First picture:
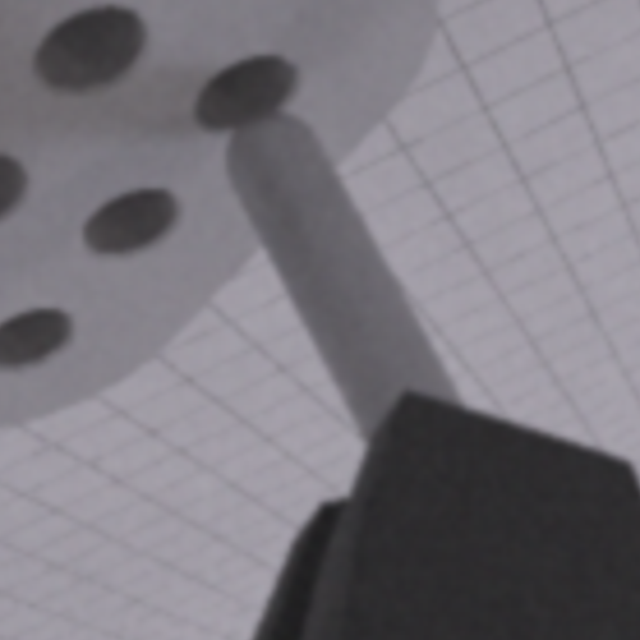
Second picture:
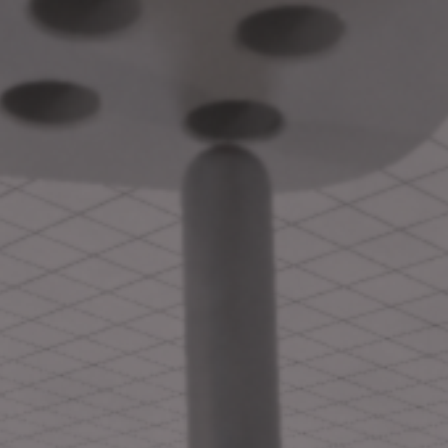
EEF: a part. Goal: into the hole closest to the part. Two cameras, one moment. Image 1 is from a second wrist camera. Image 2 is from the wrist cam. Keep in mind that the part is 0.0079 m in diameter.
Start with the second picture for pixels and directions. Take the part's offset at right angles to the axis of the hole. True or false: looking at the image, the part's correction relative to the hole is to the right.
True

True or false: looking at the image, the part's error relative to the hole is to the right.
False

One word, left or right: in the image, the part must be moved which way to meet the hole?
right
